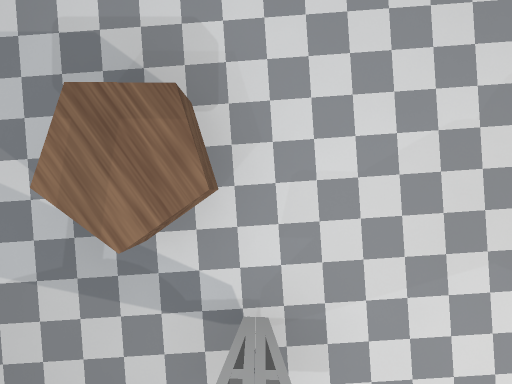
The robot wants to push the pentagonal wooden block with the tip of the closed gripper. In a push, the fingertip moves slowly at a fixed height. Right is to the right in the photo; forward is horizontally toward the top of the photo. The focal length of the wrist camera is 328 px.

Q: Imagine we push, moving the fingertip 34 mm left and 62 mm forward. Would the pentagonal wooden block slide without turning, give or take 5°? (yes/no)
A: no

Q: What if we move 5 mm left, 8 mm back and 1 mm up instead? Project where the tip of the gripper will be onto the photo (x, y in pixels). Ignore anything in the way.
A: (242, 352)
